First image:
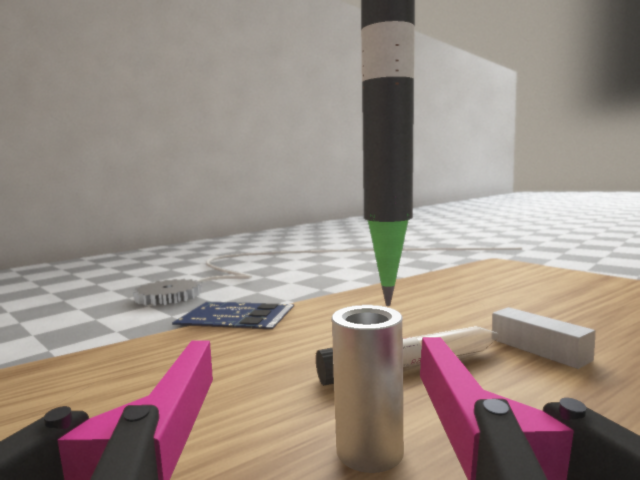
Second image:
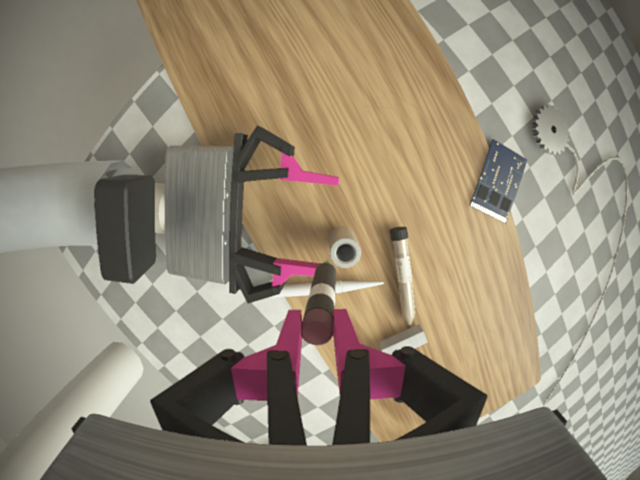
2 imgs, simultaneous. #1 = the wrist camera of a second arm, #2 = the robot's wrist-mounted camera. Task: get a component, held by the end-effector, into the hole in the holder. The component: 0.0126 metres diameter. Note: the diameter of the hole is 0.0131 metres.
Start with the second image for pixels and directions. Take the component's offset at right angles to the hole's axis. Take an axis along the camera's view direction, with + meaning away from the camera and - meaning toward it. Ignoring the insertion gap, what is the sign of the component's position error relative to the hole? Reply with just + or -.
+
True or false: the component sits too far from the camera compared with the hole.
True
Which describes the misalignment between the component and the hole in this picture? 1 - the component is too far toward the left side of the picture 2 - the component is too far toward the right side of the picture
1
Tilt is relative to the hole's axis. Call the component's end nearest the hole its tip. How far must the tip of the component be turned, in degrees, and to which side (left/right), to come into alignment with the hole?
2.9 degrees, left
